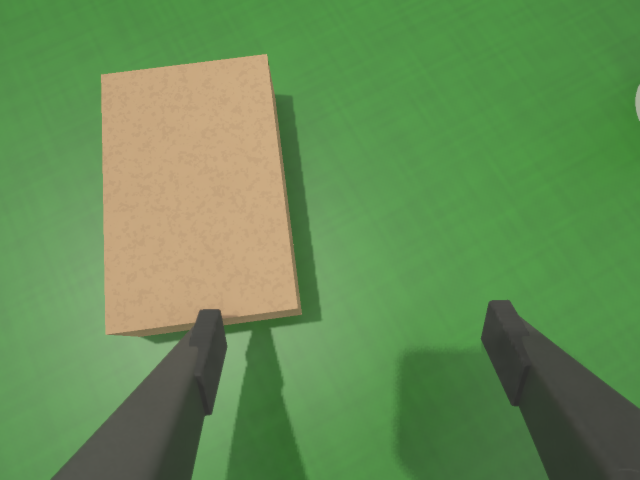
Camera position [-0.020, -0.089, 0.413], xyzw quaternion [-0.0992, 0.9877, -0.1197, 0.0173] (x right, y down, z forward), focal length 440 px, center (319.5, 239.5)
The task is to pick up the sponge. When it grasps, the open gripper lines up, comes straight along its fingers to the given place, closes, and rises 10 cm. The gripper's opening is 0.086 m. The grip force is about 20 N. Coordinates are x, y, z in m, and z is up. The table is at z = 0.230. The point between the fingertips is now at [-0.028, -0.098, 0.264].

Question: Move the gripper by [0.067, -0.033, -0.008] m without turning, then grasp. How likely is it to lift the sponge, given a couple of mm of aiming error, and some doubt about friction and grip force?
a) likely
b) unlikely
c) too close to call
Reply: a

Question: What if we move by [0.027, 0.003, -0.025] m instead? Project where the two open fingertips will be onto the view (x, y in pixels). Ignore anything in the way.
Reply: [169, 325] and [390, 318]

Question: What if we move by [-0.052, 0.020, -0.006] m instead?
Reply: [365, 423] and [628, 415]

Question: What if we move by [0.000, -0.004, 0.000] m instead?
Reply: [228, 315] and [484, 307]

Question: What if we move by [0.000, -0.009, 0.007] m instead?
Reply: [226, 297] and [495, 289]

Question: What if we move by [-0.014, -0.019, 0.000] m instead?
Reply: [279, 282] and [532, 274]

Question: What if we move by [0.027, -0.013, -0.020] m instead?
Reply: [178, 282] and [400, 275]

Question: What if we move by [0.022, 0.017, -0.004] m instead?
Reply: [150, 366] and [406, 358]
